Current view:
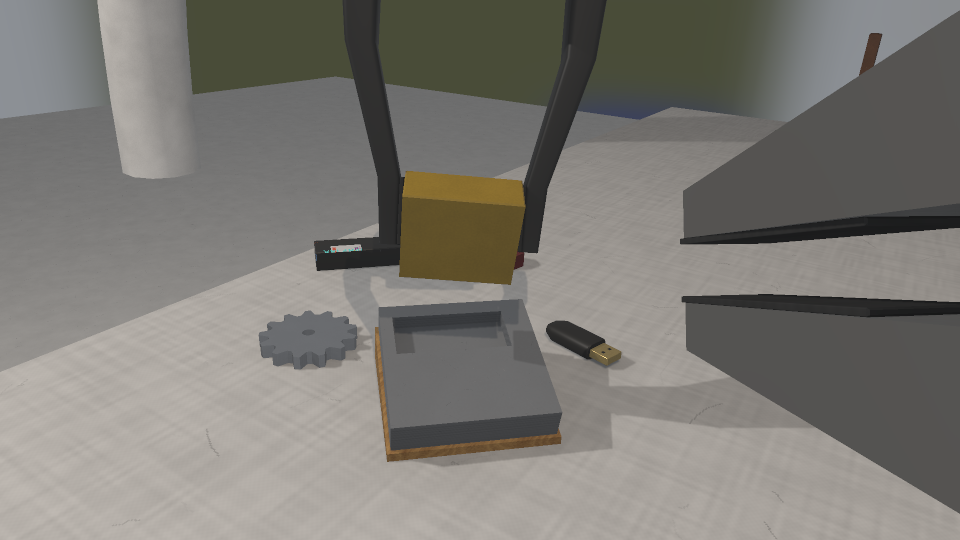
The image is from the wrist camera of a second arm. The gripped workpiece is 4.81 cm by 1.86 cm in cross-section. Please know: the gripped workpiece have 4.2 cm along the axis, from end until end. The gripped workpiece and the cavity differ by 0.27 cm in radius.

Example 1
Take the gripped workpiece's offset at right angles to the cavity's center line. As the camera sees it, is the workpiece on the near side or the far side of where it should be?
the far side
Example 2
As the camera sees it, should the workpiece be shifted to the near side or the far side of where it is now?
the near side
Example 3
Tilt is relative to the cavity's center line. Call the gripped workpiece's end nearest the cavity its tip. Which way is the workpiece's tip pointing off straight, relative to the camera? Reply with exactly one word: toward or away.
away
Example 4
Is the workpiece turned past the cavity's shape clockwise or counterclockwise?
clockwise
